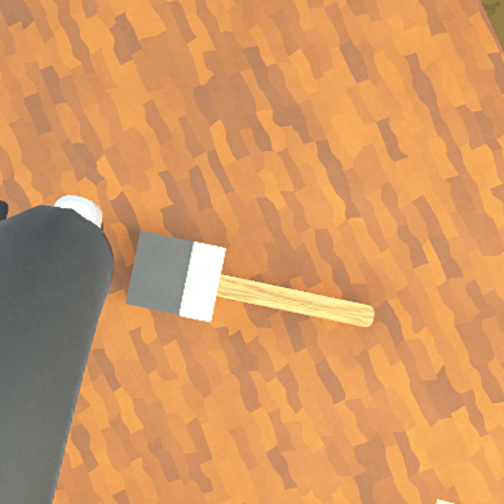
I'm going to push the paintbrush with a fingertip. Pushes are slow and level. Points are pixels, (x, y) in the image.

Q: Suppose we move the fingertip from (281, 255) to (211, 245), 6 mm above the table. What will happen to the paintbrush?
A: It slides, and turns counterclockwise by about 10° (seen from above).
